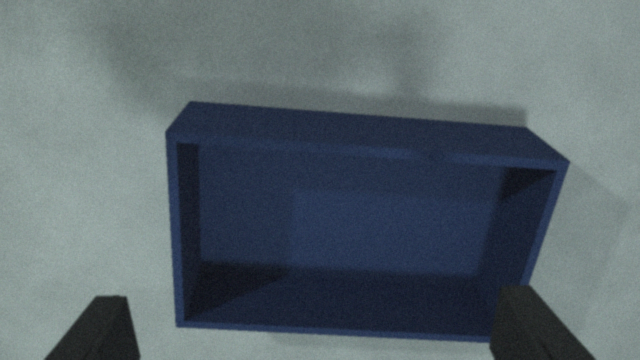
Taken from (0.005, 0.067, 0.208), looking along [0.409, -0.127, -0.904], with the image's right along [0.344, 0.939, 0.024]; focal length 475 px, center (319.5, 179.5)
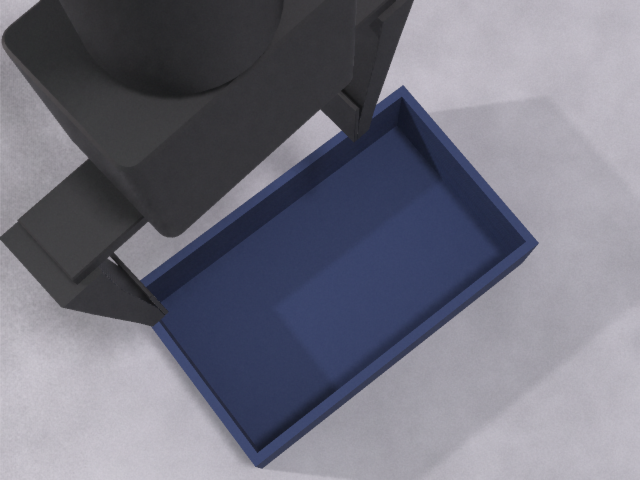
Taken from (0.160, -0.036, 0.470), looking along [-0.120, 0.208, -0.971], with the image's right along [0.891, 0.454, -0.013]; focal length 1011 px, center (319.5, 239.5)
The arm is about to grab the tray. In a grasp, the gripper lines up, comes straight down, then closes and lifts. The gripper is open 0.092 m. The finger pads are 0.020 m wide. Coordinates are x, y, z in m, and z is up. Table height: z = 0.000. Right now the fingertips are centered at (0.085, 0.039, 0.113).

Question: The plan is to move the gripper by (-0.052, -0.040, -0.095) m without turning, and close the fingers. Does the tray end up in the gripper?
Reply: No.
